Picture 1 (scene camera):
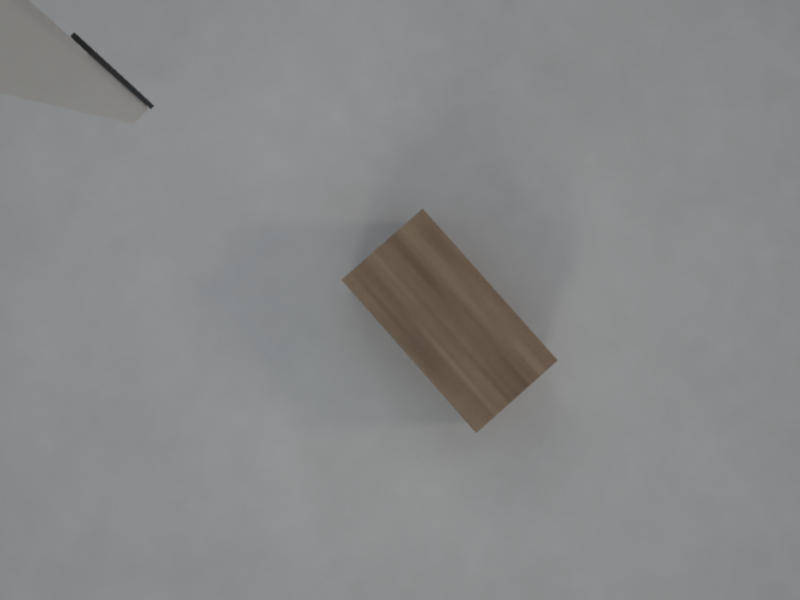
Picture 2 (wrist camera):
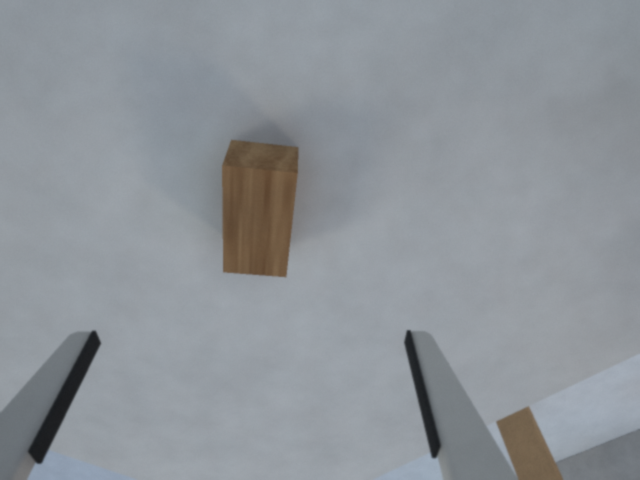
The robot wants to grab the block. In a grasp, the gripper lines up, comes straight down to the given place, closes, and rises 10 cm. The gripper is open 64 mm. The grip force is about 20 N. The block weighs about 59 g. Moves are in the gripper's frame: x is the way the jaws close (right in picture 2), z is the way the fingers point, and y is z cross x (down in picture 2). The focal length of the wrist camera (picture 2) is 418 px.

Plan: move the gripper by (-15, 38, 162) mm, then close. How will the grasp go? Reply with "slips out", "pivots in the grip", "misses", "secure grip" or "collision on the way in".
secure grip

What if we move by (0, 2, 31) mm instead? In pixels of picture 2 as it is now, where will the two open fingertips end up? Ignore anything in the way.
(146, 252) and (382, 253)

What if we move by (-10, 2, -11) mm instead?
(25, 389) and (365, 387)
